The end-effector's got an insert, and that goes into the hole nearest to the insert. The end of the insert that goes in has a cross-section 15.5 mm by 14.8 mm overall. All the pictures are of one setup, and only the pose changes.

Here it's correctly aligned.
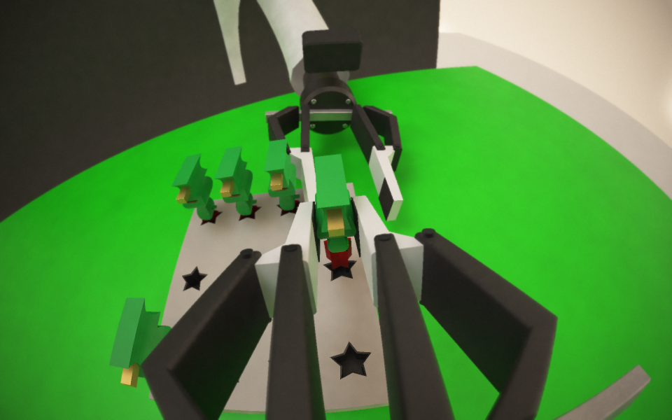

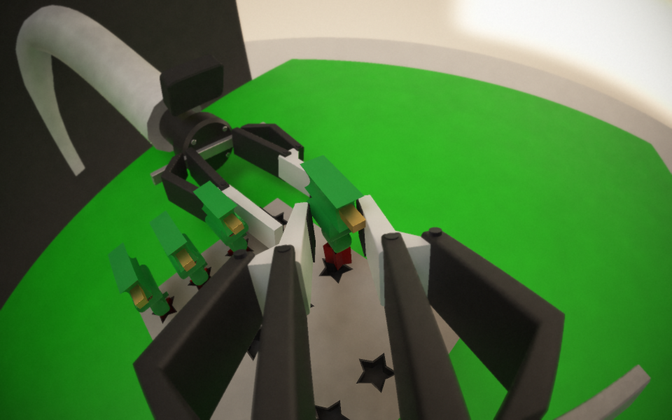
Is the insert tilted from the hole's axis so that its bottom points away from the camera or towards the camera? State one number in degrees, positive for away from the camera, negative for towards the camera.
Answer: 1
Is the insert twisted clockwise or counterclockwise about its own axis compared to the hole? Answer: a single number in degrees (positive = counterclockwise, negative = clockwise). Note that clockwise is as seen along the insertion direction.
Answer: -17
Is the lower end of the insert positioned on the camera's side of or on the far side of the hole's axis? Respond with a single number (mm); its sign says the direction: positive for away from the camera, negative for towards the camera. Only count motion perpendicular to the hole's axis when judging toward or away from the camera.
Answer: 1.0

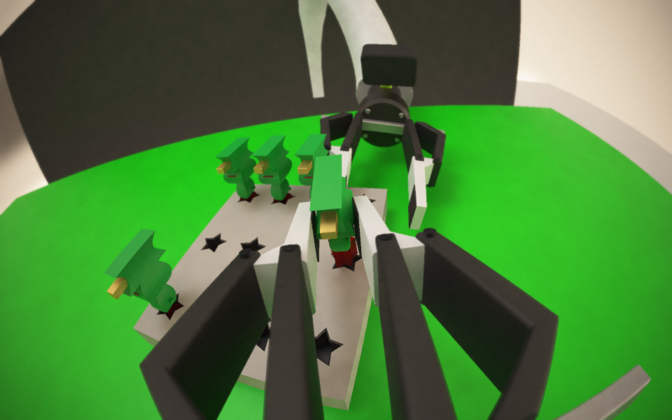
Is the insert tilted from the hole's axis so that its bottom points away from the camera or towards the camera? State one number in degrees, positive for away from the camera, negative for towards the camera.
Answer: 10
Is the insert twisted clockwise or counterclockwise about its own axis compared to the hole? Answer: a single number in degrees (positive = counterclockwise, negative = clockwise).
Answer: 11
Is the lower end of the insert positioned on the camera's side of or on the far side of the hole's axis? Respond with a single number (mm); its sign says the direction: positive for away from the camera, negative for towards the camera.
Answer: -2.1

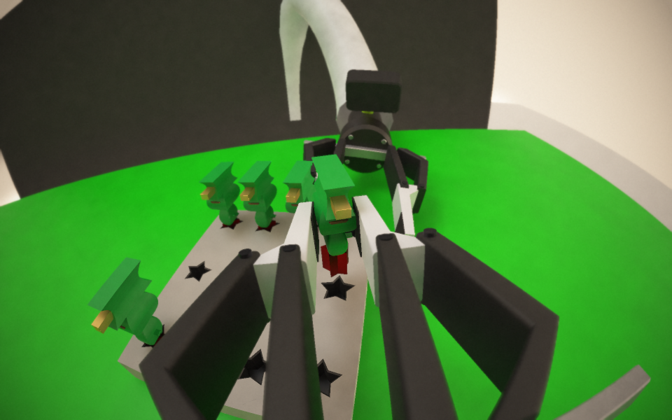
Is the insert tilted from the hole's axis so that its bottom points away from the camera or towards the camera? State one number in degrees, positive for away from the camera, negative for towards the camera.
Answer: 0
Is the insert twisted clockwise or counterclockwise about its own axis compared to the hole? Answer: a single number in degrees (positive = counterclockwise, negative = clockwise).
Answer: 21
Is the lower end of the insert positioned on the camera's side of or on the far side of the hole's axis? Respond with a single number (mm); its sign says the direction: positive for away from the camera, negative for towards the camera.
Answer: 2.6

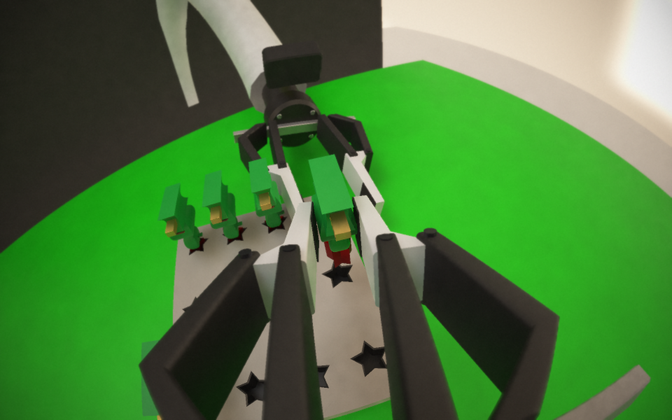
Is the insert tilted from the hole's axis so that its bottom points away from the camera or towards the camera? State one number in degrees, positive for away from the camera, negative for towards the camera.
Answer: 3
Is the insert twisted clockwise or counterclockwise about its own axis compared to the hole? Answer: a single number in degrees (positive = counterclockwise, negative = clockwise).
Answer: -4
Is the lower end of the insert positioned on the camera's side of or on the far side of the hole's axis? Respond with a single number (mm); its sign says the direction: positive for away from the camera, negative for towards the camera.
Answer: 0.3

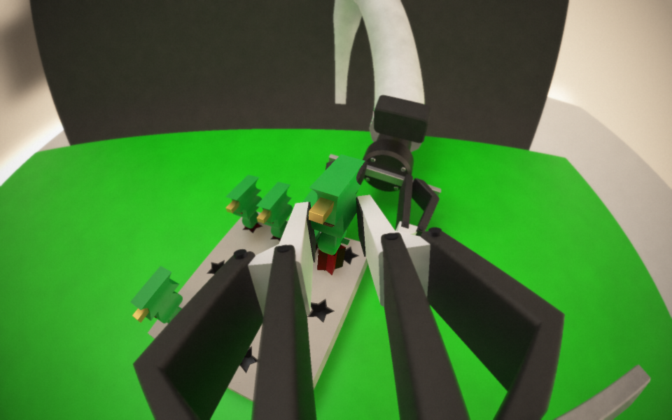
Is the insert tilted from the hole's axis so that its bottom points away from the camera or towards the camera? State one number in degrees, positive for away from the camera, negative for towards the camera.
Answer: -4
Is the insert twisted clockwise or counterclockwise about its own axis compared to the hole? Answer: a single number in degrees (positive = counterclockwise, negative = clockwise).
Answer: -1
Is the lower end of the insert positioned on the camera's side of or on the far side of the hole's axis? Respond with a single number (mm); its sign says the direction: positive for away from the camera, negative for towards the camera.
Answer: -4.6

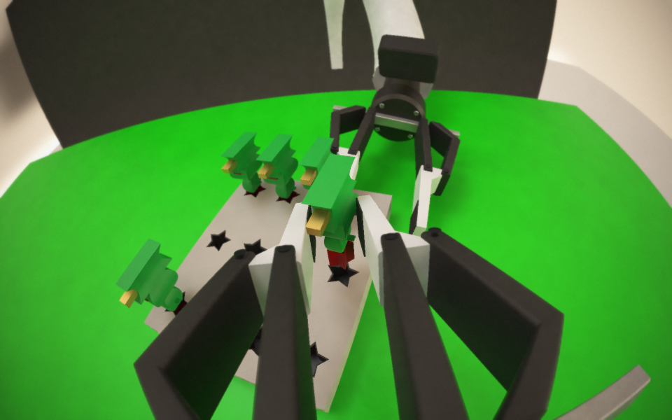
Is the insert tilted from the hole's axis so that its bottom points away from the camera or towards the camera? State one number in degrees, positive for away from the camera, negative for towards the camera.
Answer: 0
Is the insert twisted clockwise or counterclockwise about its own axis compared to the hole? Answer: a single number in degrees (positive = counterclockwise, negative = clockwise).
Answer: 0
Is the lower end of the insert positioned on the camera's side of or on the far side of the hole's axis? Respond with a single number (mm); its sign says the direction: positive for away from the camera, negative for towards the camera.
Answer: -0.5

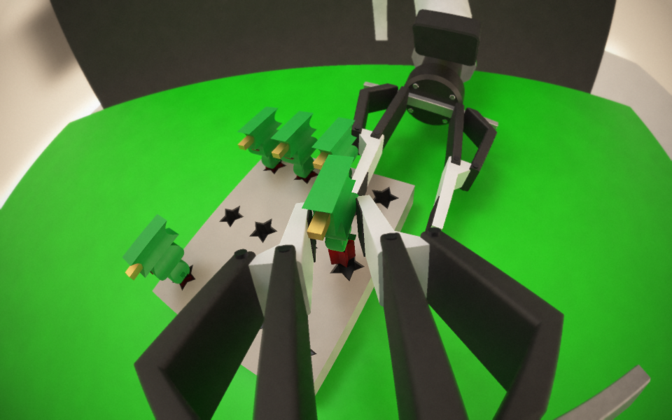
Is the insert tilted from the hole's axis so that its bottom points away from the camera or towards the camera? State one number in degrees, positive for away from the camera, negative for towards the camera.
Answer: -2
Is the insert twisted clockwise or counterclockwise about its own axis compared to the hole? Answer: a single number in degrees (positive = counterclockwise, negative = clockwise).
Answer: 12
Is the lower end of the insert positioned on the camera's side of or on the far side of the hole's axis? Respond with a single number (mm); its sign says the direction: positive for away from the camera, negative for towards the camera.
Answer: 2.1
